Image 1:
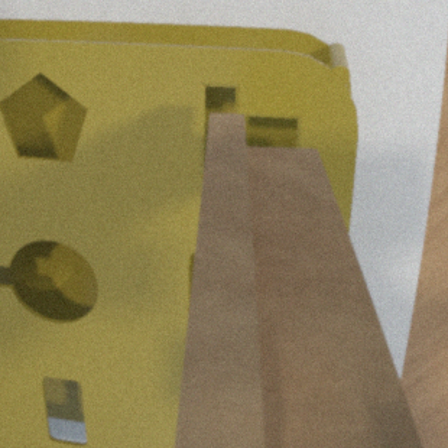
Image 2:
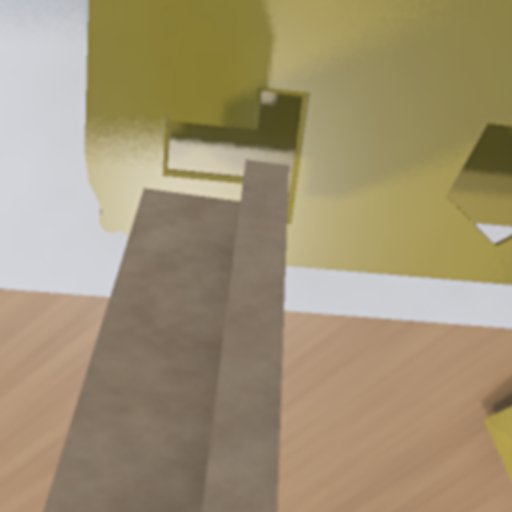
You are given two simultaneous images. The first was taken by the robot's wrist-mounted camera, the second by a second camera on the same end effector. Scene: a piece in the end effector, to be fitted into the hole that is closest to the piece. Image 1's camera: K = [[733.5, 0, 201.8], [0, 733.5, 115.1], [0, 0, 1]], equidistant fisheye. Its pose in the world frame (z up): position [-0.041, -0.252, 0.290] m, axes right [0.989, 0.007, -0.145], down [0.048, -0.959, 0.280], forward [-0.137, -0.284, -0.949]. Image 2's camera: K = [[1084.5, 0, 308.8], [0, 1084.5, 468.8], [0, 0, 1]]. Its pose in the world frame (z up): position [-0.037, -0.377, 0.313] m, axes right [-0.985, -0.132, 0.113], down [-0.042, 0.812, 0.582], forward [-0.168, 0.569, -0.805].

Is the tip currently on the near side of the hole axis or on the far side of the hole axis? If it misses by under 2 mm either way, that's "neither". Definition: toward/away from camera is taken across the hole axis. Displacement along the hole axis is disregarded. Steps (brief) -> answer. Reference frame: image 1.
Image 1: tip at (262,165), hole at (250,134)
Image 2: tip at (212,219), hole at (233,153)
Let g be the gap along the axis, d the offset away from image 1's camera, and s the offset to the right in image 1
s ≈ 4.4 mm
In image 1 it looks 5.6 mm out along the axis: 0.32 g + 0.95 d - 0.04 s = 5.6
In image 2 it looks 9.8 mm out along the axis: 0.34 g - 0.85 d - 0.4 s = 9.8
Solving: g = 26.7 mm, d = -2.9 mm
=> near side
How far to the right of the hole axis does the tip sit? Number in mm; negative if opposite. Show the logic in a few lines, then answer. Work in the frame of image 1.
Tip at (262,165), hole at (250,134)
Gap along the axis ≈ 26.9 mm
Pushed straight in, it lands at (269,127)
Its miss has a component of 17.5 px right
Scale that way ≈ 4.03 px/mm
Offset = 17.5 / 4.03 = 4.3 mm
=> 4.3
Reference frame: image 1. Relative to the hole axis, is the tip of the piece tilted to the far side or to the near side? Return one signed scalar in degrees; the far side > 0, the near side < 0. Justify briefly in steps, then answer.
If it were straight, the piece would be seen about 21° from end-on
It's seen about 19° from end-on
Its rear end leans 21 - 19 = 2° to the near side, so its tip points to the far side
=> 2
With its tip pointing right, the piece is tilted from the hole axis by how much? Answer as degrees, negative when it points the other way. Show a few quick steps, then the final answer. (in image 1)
Tip at (262,165)
50 mm back along its center line: (275,273)
If it were straight, that would be at (239,279)
The difference has a component of 33.7 px right
At about 6.68 px/mm, that's 33.7 / 6.68 = 5.0 mm
Its rear end leans asin(5.0 / 50) = 6° that way, so its tip points left
=> -6
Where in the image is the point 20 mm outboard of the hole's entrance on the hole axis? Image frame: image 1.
(242,162)
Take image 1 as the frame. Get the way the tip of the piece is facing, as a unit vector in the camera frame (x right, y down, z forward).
[0.04, -0.26, 0.97]
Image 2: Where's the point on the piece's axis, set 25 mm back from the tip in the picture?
(200,290)
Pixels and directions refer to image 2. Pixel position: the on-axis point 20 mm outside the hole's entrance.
(239,194)
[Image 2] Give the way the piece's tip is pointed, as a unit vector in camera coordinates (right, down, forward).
[0.00, -0.60, 0.80]
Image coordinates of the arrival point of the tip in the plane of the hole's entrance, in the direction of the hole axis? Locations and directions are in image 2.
(206,162)
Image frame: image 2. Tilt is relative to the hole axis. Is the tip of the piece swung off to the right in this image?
Yes.
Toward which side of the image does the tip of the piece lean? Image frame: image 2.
Right
